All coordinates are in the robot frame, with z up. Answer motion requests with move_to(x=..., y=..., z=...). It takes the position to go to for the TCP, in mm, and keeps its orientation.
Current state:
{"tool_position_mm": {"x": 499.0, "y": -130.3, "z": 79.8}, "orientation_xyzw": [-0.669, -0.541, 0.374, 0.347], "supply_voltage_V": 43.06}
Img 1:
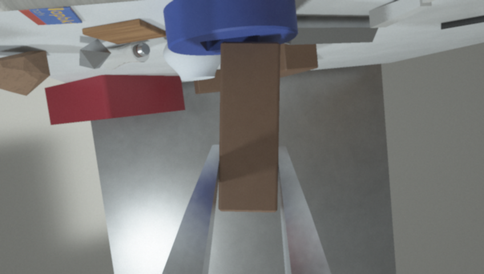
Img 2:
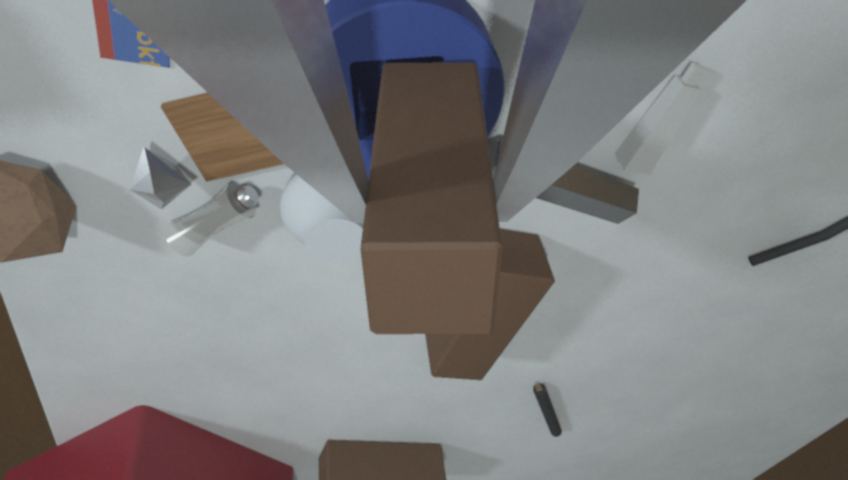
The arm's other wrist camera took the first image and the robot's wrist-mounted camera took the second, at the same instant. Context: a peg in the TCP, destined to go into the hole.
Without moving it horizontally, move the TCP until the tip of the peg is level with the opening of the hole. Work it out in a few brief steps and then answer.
Now at {"x": 499.0, "y": -130.3, "z": 79.8}
Move by {"x": 0.0, "y": 0.0, "z": -3.9}
x: 499.0 + 0.0 = 499.0
y: -130.3 + 0.0 = -130.3
z: 79.8 - 3.9 = 75.9
=> move_to(x=499.0, y=-130.3, z=75.9)
